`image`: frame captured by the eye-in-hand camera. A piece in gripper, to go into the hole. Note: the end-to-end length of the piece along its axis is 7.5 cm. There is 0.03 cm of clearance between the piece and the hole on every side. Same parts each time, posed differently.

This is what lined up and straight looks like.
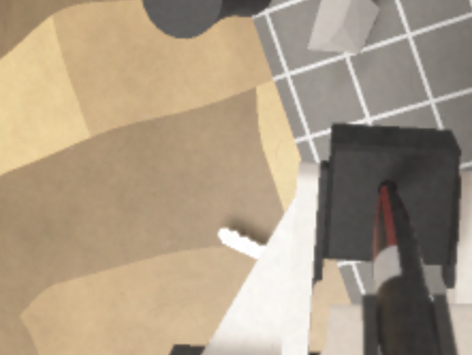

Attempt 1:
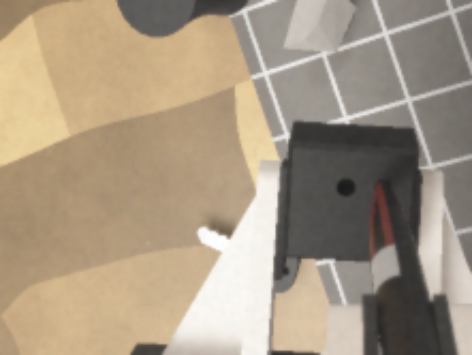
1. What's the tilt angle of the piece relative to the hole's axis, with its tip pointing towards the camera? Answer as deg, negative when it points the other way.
+1
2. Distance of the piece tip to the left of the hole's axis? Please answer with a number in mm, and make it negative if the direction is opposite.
-7.7
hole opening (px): [346, 187]
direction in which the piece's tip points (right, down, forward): [-0.03, -0.18, 0.98]
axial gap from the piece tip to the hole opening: 0.2 mm
